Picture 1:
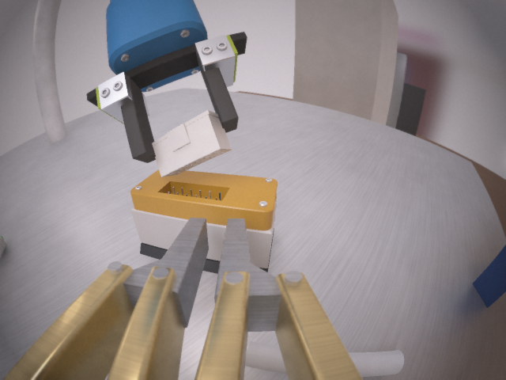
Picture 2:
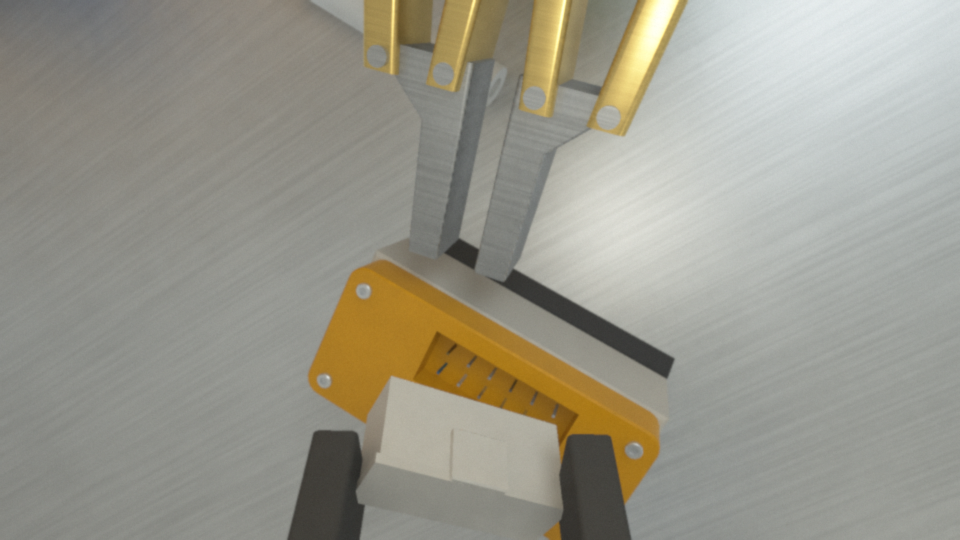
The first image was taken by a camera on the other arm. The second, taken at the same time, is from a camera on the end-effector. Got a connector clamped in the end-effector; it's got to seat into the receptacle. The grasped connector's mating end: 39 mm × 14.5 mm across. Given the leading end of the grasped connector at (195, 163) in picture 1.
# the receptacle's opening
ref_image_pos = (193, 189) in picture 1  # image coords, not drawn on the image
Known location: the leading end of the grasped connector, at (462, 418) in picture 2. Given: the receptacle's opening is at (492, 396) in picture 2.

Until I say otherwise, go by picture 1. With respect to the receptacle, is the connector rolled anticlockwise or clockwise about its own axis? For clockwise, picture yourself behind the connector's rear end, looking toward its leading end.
clockwise

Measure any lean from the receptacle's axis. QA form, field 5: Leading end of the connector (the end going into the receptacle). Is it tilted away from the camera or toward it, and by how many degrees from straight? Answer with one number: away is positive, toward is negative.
-29°

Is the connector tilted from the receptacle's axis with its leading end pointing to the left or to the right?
right

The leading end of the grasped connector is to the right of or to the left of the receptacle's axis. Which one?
right

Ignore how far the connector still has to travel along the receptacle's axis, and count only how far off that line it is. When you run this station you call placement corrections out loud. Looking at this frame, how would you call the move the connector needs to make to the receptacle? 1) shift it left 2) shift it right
1

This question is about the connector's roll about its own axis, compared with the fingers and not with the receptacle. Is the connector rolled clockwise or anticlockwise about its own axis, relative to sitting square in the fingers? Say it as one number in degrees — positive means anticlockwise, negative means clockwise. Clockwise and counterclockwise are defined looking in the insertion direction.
-24

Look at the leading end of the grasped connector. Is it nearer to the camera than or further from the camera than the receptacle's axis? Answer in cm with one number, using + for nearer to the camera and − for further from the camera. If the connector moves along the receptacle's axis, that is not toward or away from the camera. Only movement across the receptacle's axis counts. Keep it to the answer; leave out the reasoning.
+0.1

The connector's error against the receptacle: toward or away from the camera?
Toward
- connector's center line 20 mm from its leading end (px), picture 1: (184, 129)
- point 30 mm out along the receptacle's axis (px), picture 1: (188, 138)
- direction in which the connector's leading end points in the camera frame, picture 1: [0.34, 0.94, 0.03]
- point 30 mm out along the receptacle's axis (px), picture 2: (454, 457)
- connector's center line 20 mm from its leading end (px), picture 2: (461, 504)
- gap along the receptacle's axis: 1.6 cm
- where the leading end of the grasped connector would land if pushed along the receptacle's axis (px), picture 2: (482, 390)
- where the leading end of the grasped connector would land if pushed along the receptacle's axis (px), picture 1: (197, 190)
